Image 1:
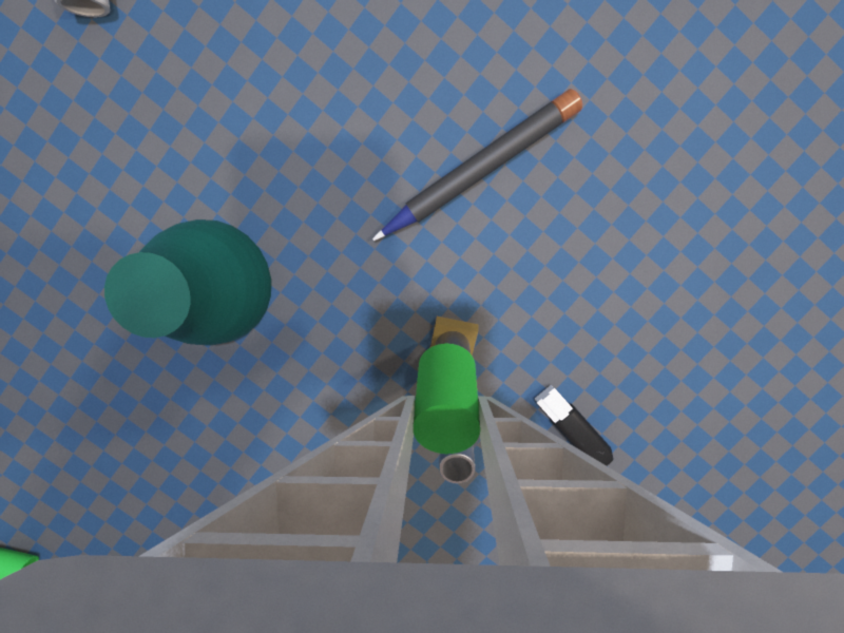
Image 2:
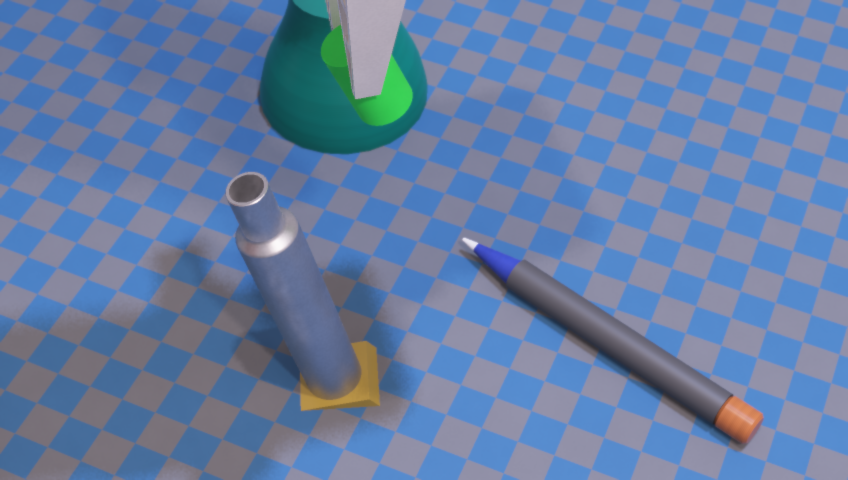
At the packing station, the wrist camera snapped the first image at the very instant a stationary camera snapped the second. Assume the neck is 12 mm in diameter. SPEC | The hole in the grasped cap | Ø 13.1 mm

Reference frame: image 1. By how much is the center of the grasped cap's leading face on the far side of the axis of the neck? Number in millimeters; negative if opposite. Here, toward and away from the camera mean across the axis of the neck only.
-43.0

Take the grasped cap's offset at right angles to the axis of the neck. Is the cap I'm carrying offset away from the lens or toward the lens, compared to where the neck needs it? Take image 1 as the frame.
It's offset toward the lens.

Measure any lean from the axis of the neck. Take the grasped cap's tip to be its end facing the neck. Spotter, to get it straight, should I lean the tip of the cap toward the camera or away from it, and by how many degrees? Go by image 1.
Away from the camera, 10°
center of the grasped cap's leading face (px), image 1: x=446, y=366
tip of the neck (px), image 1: x=457, y=469
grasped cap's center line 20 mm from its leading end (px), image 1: x=446, y=416
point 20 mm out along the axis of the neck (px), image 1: x=459, y=515
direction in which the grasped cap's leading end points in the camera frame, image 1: [0.05, -0.51, 0.86]
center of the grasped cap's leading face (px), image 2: x=385, y=102
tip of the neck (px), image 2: x=246, y=188
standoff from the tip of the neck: 9.4 mm
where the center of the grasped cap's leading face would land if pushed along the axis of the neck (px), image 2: x=392, y=126
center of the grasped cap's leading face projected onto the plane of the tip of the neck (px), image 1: x=446, y=351

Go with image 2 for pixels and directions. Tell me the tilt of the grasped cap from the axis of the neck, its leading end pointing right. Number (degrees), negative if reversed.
10
